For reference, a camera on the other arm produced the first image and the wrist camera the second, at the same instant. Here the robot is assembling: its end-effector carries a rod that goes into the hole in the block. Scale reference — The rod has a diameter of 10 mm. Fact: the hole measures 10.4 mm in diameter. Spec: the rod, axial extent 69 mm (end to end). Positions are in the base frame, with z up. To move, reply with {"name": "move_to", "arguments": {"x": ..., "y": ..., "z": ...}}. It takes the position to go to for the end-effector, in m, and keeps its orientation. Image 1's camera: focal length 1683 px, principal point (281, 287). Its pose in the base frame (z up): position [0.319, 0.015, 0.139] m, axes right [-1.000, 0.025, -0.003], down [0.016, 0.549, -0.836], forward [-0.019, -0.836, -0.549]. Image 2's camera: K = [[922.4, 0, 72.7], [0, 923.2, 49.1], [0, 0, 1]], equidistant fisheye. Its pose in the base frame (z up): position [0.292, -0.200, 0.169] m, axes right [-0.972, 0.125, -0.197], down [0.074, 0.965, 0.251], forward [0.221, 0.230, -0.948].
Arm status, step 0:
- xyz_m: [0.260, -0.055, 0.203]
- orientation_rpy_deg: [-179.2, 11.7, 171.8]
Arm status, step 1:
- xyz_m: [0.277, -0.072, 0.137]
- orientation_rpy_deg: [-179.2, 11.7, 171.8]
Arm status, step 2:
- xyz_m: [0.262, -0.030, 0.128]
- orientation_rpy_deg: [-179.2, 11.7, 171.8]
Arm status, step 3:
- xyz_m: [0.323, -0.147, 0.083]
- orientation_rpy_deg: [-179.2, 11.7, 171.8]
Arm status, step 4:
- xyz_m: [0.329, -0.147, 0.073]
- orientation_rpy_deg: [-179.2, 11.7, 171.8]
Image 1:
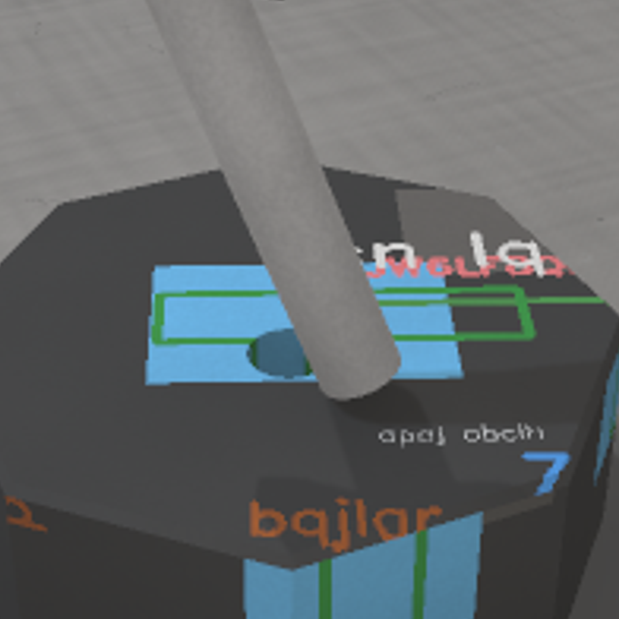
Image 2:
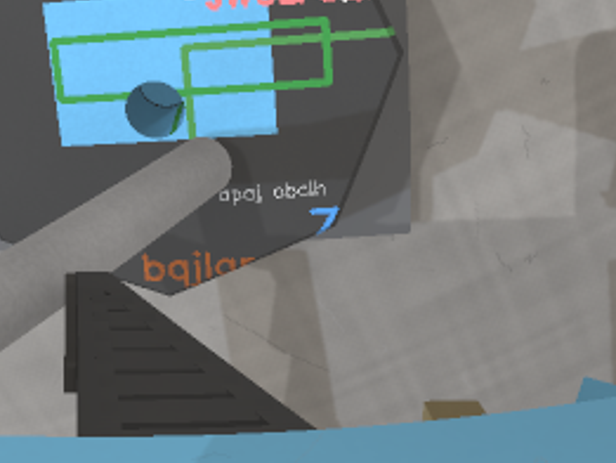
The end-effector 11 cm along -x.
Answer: {"name": "move_to", "arguments": {"x": 0.219, "y": -0.147, "z": 0.073}}
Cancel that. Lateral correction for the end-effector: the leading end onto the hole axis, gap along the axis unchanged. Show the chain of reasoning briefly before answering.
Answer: Now at [0.329, -0.147, 0.073]
Move by [0.008, -0.009, 0.000]
x: 0.329 + 0.008 = 0.337
y: -0.147 - 0.009 = -0.156
z: 0.073 + 0.000 = 0.073
Answer: {"name": "move_to", "arguments": {"x": 0.337, "y": -0.156, "z": 0.073}}
